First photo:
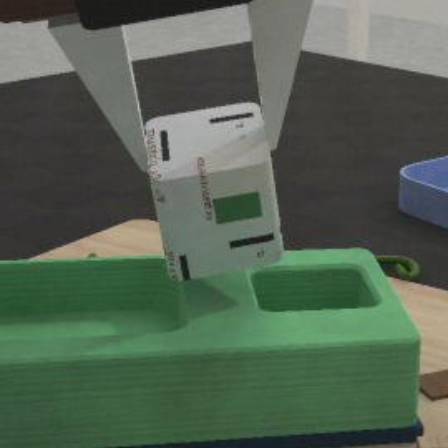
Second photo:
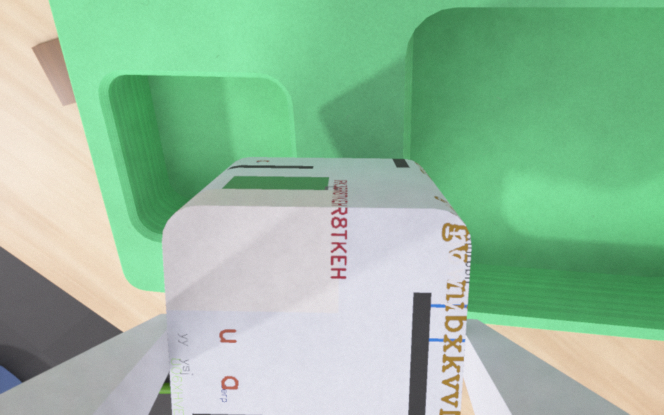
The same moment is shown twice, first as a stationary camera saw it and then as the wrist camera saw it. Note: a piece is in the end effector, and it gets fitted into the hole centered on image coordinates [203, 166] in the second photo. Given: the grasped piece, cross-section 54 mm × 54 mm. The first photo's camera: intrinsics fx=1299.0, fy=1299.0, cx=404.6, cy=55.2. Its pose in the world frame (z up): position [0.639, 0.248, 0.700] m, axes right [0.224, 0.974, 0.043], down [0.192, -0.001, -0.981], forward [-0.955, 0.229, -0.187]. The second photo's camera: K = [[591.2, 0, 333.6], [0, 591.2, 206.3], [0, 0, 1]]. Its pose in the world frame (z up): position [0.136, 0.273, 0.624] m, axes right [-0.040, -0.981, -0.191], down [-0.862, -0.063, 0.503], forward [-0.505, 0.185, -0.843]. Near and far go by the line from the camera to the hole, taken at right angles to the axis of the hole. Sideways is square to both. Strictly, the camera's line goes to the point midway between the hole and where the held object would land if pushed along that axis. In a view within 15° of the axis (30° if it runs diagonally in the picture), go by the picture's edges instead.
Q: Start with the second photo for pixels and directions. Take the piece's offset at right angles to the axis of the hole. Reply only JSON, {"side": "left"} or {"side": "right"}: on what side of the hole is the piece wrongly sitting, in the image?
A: {"side": "right"}
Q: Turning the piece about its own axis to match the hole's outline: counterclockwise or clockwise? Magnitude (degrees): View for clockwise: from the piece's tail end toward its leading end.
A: Counterclockwise, 1°
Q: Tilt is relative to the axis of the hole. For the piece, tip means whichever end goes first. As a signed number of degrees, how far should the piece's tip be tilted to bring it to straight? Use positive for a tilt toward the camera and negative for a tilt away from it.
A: +20°
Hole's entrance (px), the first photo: (312, 286)
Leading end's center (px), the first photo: (222, 237)
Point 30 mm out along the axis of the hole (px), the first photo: (314, 226)
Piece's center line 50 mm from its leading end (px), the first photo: (208, 151)
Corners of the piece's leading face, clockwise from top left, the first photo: (163, 214), (271, 195), (286, 261), (169, 283)
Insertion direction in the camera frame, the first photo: [-0.04, 0.98, 0.19]
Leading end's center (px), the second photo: (326, 255)
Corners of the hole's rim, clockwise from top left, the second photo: (99, 76), (283, 80), (298, 248), (138, 236)
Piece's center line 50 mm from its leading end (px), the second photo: (317, 336)
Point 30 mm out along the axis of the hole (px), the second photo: (160, 217)
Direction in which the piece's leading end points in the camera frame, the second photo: [0.02, -0.23, 0.97]
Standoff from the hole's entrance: 2.08 cm
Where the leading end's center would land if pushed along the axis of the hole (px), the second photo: (339, 216)
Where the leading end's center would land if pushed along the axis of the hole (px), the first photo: (222, 278)
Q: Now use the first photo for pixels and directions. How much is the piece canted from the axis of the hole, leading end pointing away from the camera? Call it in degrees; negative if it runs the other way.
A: +18
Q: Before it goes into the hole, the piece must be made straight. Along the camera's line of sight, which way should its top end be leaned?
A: Away from the camera
